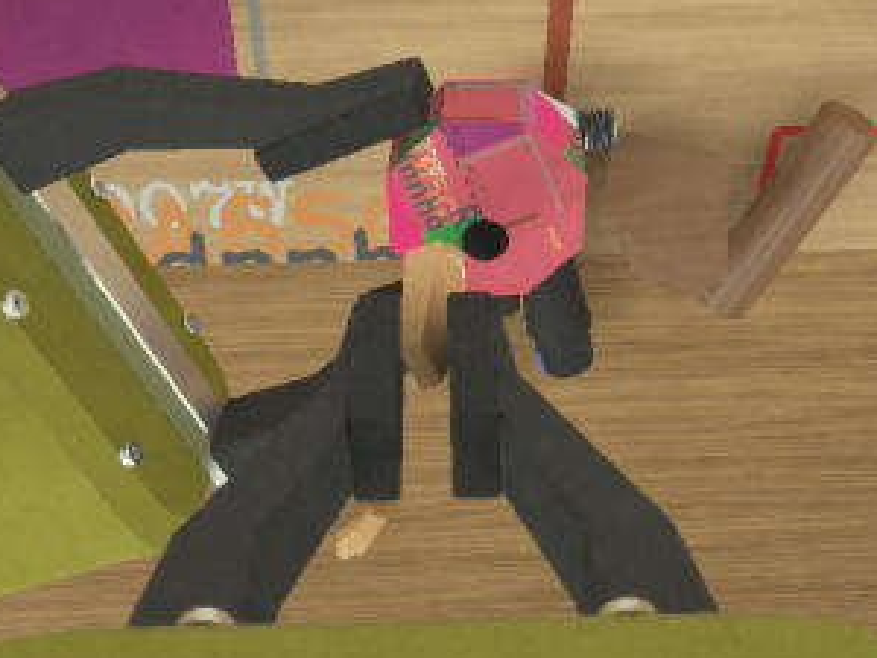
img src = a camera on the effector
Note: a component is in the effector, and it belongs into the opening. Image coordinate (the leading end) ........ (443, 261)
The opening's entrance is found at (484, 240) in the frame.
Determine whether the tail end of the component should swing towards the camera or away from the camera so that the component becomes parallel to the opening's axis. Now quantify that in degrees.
0°

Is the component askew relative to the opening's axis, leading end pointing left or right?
Right

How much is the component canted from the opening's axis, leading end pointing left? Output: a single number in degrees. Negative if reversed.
-4

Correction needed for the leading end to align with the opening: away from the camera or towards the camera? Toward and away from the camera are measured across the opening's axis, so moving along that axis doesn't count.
Towards

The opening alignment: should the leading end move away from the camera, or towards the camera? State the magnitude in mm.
Towards, 2.1 mm
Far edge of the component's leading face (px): (442, 281)
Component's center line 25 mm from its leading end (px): (423, 354)
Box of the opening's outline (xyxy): [460, 219, 508, 261]
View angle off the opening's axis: 30°
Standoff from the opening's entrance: 3.5 mm
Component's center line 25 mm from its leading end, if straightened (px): (435, 354)
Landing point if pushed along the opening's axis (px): (444, 250)
